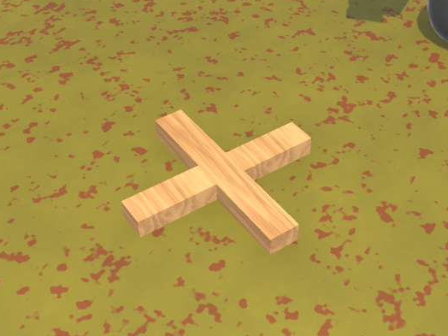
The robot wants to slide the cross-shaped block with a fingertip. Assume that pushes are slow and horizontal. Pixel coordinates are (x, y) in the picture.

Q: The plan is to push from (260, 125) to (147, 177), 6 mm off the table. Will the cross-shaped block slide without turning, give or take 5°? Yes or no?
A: No
